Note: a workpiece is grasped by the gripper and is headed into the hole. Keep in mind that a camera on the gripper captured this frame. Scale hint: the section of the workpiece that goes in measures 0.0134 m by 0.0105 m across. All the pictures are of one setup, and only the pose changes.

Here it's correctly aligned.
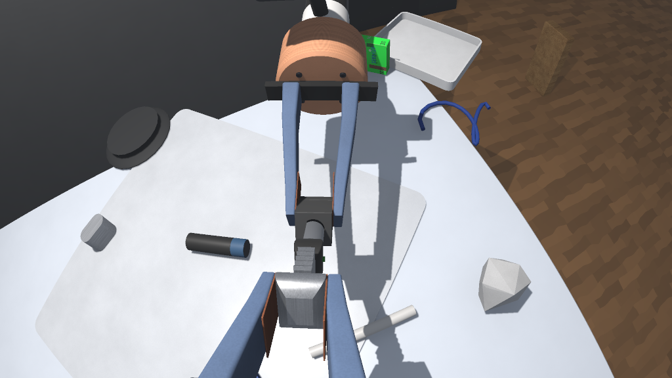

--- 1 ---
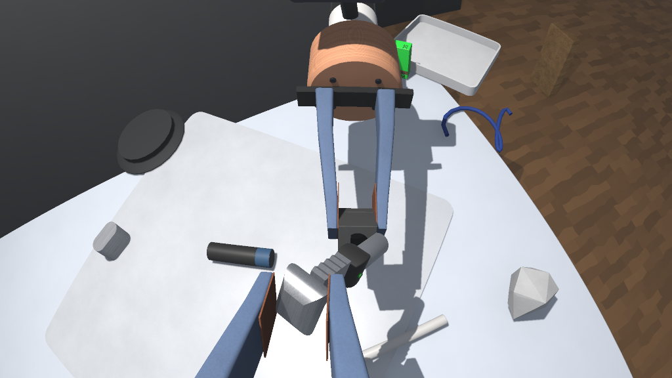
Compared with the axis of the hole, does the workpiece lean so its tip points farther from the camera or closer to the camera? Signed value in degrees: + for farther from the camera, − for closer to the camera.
9
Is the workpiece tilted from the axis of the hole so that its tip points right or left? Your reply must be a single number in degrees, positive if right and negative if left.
32
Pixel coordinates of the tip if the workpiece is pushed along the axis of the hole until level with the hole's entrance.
[378, 241]

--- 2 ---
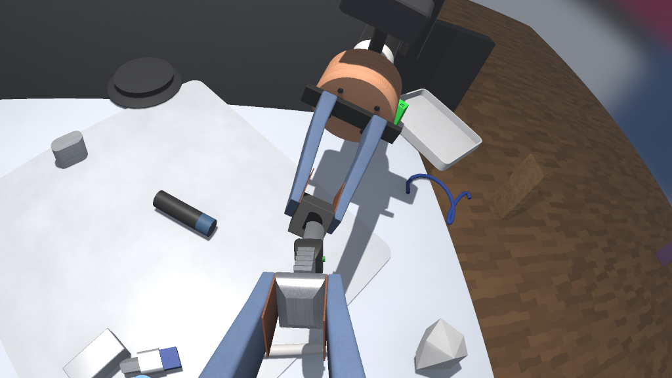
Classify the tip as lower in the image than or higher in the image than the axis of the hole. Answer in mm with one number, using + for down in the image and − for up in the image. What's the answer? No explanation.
3.5
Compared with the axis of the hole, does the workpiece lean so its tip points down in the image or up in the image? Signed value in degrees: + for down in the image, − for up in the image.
-9
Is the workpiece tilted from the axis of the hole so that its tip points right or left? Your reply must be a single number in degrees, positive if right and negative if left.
4
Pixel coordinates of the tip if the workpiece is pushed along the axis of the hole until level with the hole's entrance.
[313, 228]

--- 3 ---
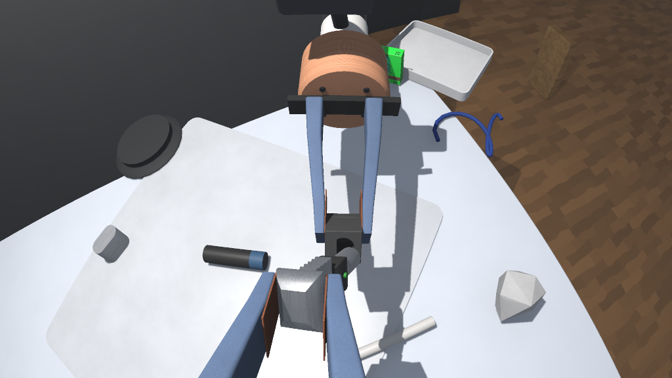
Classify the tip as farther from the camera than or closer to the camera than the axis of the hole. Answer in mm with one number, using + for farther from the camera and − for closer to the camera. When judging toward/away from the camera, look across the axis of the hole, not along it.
4.3
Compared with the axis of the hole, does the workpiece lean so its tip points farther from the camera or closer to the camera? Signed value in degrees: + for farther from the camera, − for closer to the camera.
14
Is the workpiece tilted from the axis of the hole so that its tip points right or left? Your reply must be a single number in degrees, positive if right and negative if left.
17
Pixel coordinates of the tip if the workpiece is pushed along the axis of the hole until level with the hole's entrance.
[349, 253]

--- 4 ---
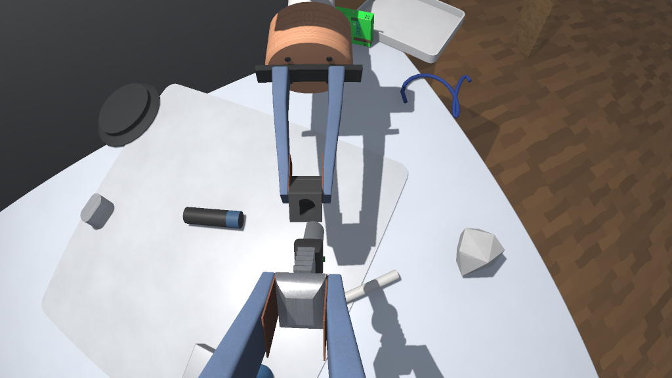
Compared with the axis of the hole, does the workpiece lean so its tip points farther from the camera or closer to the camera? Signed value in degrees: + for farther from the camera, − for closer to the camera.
7
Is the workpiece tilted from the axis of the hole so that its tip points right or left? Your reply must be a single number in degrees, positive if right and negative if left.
3
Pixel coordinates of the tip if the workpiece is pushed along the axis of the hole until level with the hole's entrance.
[314, 208]

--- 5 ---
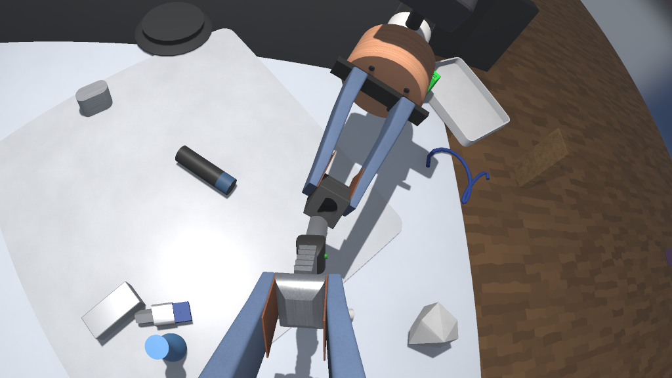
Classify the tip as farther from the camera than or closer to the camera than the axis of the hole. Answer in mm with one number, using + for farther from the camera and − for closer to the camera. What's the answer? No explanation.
4.8
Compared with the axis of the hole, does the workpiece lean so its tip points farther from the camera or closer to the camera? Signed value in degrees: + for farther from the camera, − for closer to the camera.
-2
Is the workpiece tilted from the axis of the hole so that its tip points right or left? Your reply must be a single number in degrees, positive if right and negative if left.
1
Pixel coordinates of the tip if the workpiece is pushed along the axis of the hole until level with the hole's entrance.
[318, 213]

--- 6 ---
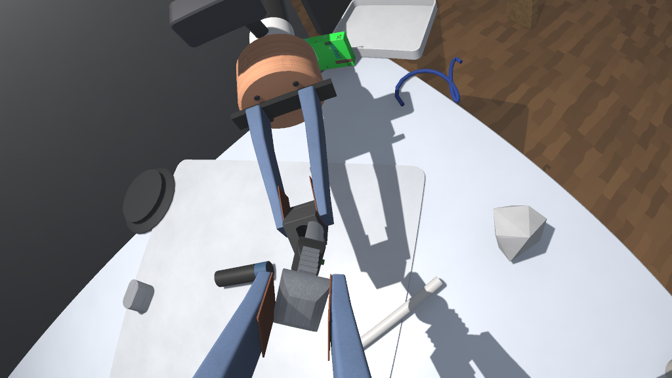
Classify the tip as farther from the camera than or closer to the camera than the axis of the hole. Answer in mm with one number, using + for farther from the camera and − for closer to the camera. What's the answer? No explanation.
-8.6
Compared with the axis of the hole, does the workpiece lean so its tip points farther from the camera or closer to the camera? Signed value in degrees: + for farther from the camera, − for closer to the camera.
0
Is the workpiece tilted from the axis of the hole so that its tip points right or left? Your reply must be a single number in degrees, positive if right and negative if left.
0
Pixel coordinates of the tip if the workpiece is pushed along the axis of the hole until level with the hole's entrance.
[313, 224]

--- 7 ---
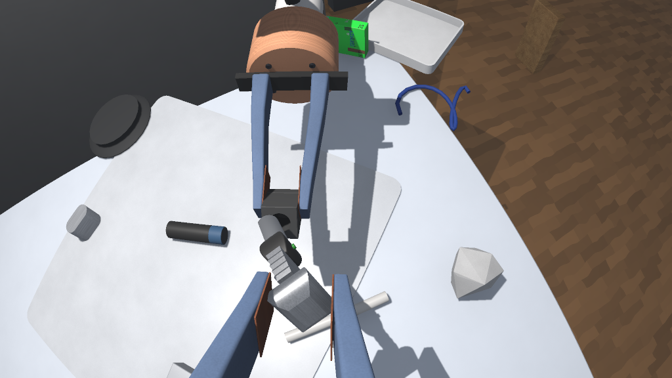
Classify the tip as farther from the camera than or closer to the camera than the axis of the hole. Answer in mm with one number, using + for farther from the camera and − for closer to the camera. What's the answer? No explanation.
-3.0
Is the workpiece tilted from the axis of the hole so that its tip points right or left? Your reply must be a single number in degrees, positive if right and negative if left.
-20
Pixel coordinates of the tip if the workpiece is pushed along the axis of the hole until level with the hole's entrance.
[270, 216]
